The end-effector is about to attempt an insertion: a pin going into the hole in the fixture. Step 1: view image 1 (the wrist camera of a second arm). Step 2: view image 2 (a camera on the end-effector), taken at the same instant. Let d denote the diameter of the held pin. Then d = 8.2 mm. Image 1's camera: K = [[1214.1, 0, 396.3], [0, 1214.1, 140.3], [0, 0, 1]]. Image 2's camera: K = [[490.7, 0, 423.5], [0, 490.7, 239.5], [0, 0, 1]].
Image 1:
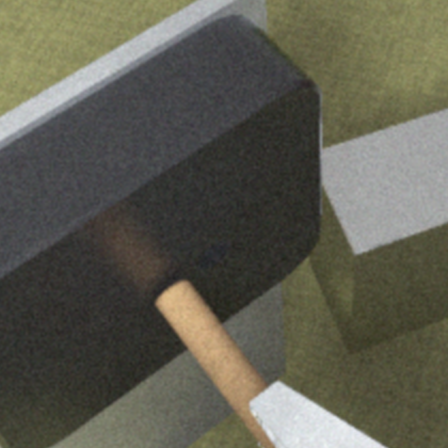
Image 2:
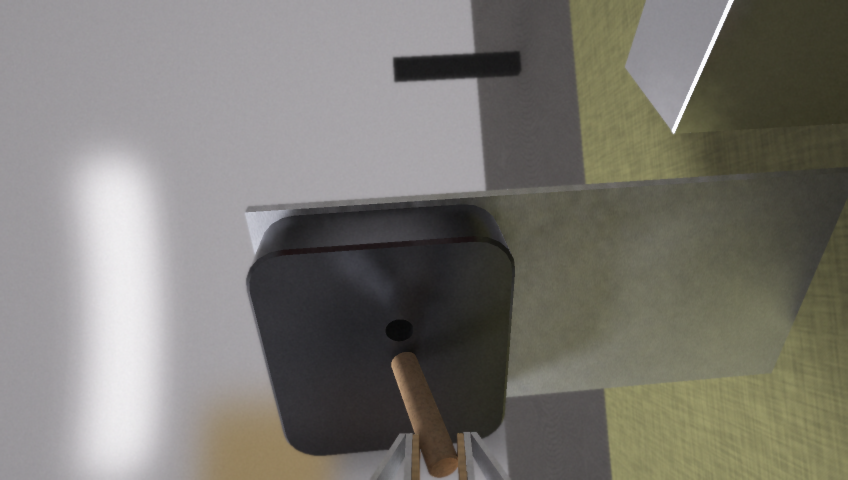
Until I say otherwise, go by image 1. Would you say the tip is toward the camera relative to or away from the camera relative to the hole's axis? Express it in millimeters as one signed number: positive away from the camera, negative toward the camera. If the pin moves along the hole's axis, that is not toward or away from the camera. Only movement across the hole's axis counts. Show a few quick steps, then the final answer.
Image 1: tip at (171, 291), hole at (213, 255)
Image 2: tip at (403, 361), hole at (399, 330)
Let g be the gap along the axis, d the offset away from image 1's camera, and s the offset to the right in image 1
s ≈ -11.3 mm
In image 1 it looks -0.2 mm out along the axis: 0.91 g + 0.42 d + 0.01 s = -0.2
In image 2 it looks 0.7 mm across the axis (right is positive): 0.97 d - 0.24 s = 0.7
Solving: g = 0.9 mm, d = -2.1 mm
Final answer: -2.1
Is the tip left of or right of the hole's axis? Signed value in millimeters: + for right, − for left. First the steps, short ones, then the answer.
Tip at (171, 291), hole at (213, 255)
Gap along the axis ≈ 0.9 mm
Pushed straight in, it lands at (168, 288)
Its miss has a component of 55.8 px left
Scale that way ≈ 4.93 px/mm
Offset = 55.8 / 4.93 = 11.3 mm
Final answer: -11.3
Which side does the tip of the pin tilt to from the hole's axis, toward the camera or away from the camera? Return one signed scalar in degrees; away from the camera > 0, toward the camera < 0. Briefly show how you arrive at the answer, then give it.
If it were straight, the pin would be seen about 65° from end-on
It's seen about 77° from end-on
Its rear end leans 77 - 65 = 12° away from the camera, so its tip points toward the camera
Final answer: -12
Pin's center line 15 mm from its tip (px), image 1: (214, 349)
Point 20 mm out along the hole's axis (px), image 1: (273, 322)
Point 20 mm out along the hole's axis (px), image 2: (402, 379)
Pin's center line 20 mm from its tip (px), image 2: (422, 410)
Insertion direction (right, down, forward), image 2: [-0.09, -0.49, 0.87]
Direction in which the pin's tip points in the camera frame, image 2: [-0.30, -0.47, 0.83]
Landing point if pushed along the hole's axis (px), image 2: (403, 359)
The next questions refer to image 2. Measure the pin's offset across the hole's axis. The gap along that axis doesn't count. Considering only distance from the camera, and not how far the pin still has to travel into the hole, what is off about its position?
It is too far from the camera
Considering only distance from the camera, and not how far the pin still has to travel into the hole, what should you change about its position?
Move it closer to the camera
